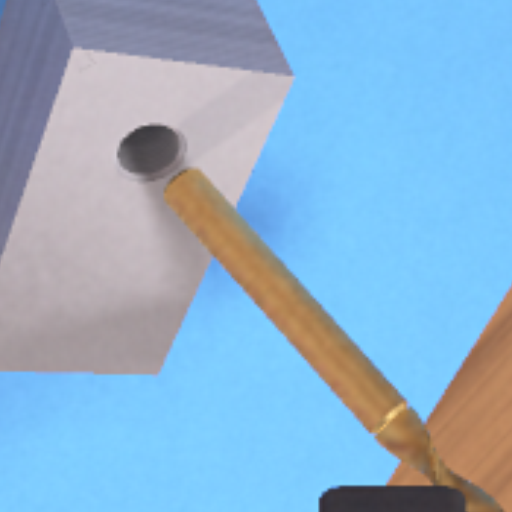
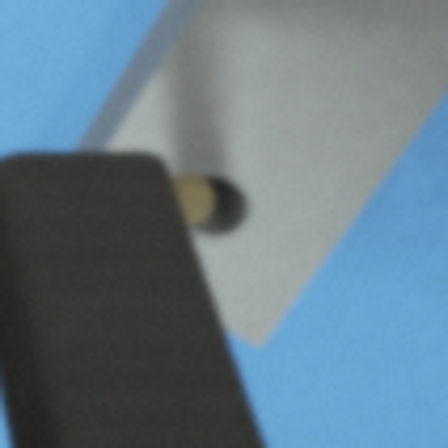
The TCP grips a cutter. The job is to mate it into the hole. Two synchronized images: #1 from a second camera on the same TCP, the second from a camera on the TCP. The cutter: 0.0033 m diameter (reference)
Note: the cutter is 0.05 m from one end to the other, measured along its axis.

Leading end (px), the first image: x=178, y=181
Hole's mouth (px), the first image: x=150, y=153
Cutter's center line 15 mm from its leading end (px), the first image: x=317, y=337
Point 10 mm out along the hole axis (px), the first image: x=189, y=251
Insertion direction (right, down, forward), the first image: [-0.31, -0.73, 0.61]
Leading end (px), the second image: x=192, y=198
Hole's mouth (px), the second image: x=213, y=209
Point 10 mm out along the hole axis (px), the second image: x=207, y=280
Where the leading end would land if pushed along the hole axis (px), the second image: x=193, y=187
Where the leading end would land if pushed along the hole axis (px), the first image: x=172, y=164
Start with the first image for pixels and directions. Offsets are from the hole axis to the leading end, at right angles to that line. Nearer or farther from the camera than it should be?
farther
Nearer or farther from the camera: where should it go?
nearer
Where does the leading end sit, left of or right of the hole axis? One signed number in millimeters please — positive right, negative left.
+1.1
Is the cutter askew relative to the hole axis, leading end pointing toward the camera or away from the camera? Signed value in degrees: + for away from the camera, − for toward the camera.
-24
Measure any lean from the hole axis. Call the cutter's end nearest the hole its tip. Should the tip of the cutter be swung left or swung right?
It should be swung right.
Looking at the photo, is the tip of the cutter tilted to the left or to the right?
To the left.
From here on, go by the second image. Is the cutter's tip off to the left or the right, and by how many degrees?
The right, 23°
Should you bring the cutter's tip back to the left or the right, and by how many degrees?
The left, 23°
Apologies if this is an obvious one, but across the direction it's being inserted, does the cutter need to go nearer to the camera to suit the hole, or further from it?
further
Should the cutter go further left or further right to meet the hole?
right
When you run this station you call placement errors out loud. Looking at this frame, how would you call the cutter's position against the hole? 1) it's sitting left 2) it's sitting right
1
